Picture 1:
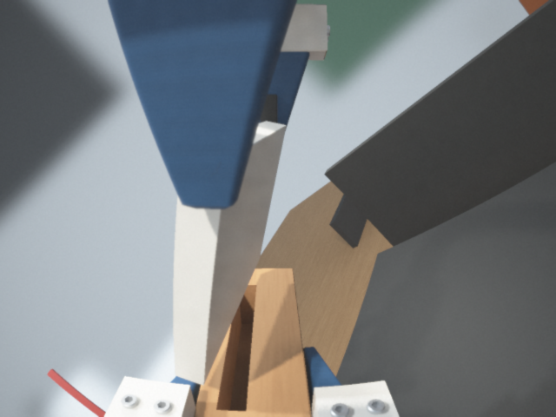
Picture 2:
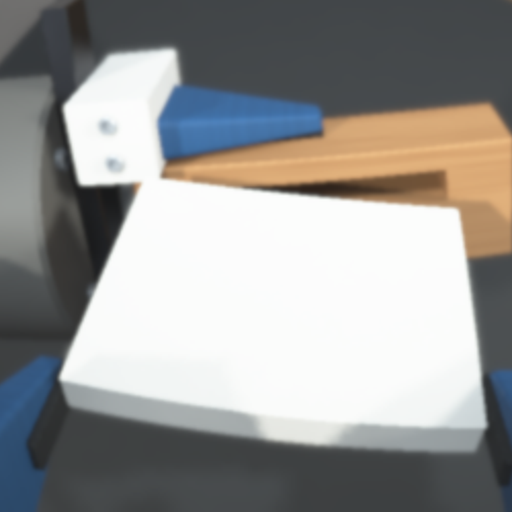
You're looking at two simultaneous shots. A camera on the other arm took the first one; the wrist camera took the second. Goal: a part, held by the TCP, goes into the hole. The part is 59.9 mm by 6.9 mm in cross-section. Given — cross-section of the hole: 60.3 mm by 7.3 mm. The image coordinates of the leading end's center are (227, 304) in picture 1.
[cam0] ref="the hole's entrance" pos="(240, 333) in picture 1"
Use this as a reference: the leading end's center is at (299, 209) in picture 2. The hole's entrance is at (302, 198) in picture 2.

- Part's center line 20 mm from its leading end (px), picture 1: (235, 246)
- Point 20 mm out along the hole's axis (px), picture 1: (236, 279)
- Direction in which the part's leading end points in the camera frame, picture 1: [-0.19, 0.91, 0.36]
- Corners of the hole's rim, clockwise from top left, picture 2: (158, 191), (446, 169), (447, 200), (164, 221)
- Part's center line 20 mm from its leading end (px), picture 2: (289, 282)
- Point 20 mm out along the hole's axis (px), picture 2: (300, 246)
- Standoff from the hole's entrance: 11.5 mm
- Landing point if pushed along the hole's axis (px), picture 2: (300, 183)
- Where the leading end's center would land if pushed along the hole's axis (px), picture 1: (230, 333)
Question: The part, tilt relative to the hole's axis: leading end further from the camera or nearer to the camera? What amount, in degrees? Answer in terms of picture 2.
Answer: Nearer, 12°
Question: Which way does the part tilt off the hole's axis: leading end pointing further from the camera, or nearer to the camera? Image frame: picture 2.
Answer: Nearer
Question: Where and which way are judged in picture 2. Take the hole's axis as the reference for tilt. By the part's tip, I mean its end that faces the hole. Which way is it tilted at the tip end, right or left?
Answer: right
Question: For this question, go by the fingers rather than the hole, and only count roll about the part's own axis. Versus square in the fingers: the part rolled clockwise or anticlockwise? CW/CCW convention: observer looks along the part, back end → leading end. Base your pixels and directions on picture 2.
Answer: Clockwise
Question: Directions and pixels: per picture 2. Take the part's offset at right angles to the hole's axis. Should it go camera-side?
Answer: No.
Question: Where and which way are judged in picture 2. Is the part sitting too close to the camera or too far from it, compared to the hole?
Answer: Too close
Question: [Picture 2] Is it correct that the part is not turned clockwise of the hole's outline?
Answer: No
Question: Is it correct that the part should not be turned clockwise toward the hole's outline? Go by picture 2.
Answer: Yes
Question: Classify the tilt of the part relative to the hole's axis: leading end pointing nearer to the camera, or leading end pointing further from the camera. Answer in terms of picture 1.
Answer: Further
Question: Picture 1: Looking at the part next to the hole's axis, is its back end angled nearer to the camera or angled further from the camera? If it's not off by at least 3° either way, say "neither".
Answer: Nearer
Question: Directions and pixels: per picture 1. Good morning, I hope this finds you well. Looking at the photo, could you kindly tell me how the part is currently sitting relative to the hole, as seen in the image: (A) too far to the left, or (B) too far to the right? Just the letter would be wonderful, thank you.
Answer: A
